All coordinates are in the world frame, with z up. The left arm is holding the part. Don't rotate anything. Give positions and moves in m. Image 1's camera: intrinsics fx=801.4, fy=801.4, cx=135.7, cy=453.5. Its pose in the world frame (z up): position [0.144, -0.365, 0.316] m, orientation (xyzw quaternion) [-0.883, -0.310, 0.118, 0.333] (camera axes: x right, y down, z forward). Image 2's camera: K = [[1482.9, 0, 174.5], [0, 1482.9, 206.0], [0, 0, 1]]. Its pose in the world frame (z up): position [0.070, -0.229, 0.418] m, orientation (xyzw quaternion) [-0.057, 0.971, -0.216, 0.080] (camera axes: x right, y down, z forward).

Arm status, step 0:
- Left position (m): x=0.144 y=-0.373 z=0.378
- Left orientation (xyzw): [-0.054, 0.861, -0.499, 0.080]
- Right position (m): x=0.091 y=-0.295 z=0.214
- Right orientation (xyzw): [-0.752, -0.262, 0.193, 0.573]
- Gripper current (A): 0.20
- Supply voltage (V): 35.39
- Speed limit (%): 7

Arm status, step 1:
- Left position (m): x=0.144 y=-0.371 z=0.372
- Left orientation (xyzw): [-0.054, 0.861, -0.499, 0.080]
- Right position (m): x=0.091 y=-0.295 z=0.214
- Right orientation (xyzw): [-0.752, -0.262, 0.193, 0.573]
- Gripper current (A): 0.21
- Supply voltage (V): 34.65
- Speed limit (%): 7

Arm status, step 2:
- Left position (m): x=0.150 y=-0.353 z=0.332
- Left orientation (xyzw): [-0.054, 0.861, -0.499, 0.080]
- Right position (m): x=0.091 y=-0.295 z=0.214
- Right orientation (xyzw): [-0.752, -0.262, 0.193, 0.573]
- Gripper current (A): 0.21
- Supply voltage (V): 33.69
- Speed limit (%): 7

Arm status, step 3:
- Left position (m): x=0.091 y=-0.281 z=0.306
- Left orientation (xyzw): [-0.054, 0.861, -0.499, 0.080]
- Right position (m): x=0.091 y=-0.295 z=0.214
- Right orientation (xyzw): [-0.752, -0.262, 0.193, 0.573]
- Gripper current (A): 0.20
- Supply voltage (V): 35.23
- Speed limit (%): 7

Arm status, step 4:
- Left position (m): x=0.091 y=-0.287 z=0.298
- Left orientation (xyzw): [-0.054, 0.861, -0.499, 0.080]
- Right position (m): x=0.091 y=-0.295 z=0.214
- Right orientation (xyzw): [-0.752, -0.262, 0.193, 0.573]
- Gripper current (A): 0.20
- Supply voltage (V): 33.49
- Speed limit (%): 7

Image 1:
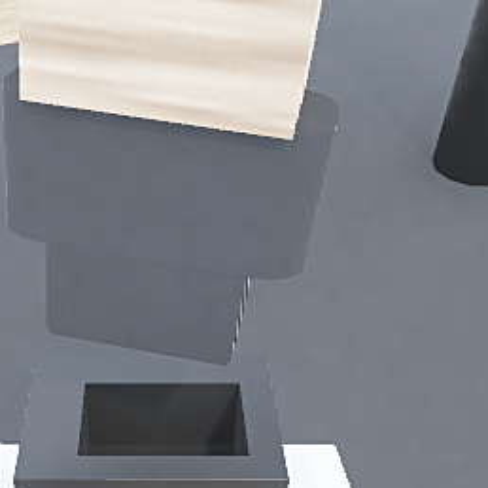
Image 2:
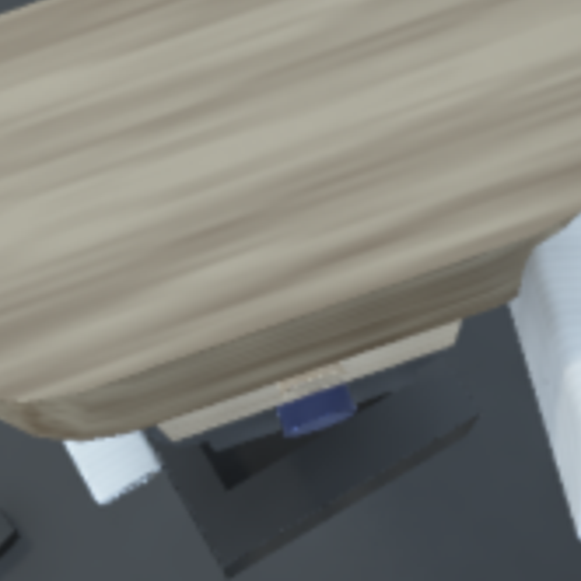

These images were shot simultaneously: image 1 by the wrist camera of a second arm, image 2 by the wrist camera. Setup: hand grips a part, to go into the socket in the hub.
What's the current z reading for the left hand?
0.298

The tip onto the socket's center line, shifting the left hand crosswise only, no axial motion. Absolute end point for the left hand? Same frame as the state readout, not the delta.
x=0.093 y=-0.287 z=0.298
